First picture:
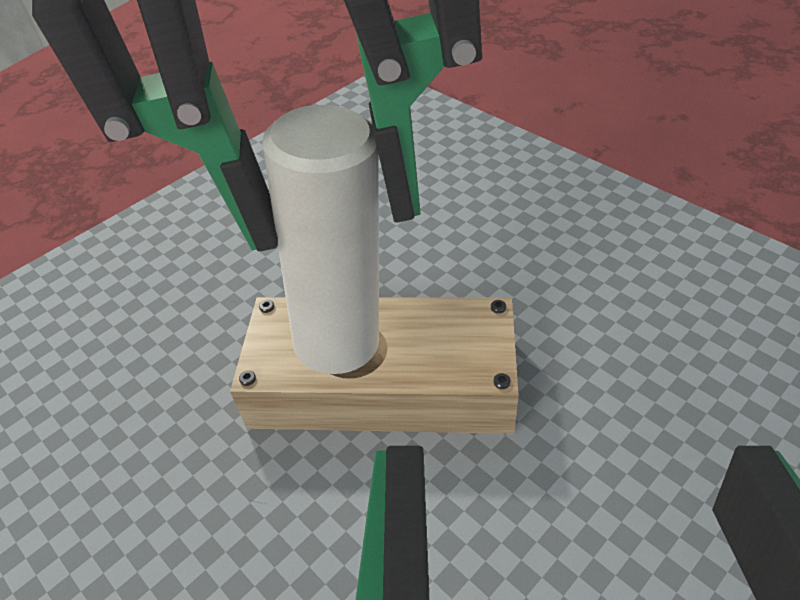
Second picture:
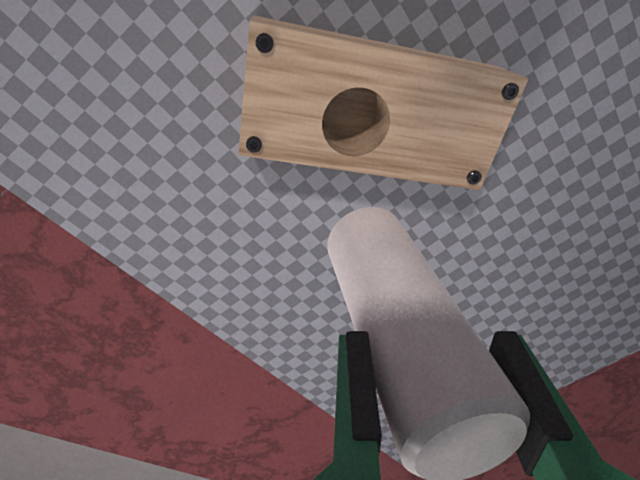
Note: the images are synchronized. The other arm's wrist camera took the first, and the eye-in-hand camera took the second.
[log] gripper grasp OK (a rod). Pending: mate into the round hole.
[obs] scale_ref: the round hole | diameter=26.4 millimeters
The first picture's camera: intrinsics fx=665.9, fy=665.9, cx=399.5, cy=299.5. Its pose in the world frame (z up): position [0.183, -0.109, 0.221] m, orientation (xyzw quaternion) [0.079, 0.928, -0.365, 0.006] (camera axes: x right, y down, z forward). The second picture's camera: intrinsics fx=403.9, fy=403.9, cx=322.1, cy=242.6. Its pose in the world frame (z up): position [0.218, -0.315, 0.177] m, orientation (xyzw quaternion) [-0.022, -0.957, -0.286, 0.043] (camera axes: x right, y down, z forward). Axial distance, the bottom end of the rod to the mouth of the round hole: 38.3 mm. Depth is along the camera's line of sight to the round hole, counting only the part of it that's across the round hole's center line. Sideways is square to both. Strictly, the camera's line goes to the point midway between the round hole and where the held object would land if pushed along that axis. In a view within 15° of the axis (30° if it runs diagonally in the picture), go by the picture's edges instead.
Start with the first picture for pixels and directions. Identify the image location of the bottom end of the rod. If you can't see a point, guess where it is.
[336, 343]
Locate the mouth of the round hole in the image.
[352, 350]
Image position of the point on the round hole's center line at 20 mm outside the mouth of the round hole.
[345, 315]
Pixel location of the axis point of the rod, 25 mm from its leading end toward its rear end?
[332, 286]
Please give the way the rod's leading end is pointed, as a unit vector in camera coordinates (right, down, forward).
[-0.02, 0.68, 0.73]
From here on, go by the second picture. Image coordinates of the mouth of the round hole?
[356, 123]
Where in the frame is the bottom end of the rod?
[363, 238]
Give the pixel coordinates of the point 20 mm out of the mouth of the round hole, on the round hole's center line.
[365, 141]
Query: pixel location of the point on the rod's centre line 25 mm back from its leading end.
[387, 284]
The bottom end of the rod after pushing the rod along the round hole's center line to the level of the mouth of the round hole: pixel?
[347, 189]
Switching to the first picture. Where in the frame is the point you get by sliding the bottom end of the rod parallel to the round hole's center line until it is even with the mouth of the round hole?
[351, 412]
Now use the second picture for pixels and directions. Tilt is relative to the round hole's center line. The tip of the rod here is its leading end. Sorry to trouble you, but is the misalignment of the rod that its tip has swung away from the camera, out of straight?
No
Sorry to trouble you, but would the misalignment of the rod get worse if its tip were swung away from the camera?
No
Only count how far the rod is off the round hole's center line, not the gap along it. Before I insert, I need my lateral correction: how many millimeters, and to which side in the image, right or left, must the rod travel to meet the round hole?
13.3 mm, right
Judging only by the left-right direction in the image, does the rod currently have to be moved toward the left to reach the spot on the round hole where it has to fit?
No
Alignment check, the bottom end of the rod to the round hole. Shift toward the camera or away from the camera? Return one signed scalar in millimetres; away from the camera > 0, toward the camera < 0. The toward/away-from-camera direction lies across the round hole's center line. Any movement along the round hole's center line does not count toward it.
-24.3
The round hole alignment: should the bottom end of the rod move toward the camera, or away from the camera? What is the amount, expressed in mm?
24.3 mm toward
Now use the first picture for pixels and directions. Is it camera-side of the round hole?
Yes.
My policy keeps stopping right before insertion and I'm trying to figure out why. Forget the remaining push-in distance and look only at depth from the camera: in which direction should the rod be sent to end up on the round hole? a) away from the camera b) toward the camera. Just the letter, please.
a
